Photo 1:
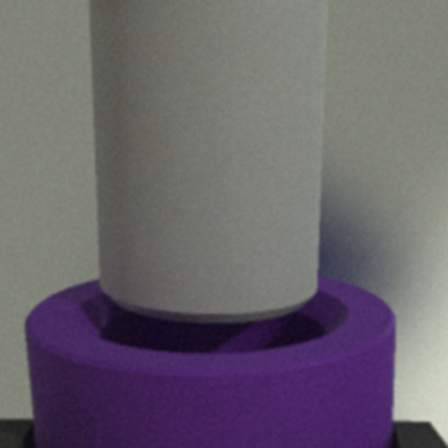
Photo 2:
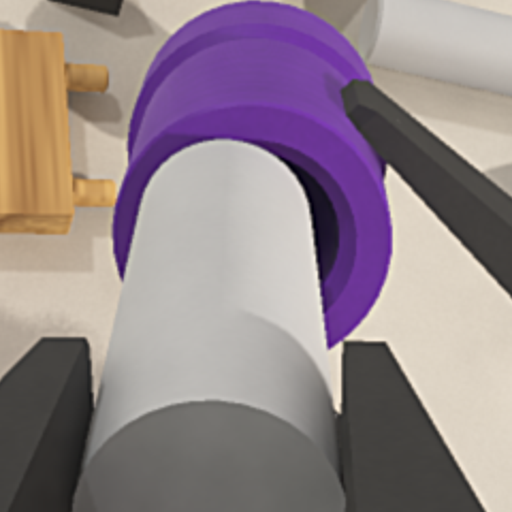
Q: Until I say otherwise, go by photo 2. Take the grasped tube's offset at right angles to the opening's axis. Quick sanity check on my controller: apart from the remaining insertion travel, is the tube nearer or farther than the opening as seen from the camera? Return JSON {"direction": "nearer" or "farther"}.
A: {"direction": "nearer"}
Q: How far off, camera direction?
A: 2.1 mm too close to the camera.
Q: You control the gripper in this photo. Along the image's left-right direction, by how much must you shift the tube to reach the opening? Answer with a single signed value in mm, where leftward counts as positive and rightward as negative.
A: -3.2 mm
